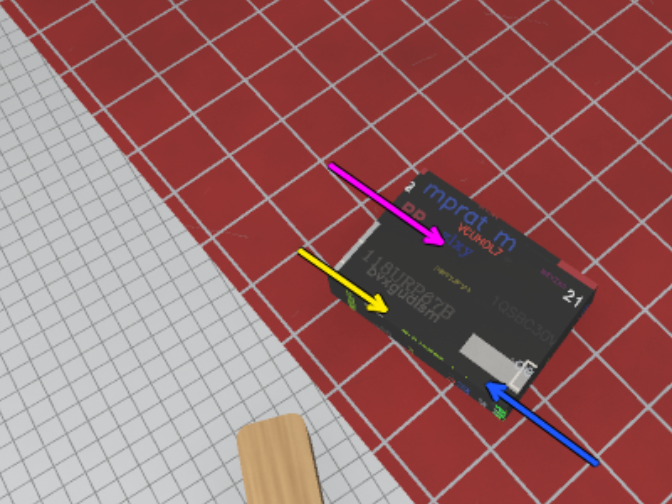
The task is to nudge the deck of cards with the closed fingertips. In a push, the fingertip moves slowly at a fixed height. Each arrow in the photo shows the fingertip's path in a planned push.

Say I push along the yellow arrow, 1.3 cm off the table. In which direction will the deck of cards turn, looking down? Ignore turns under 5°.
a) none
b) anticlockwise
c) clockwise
b
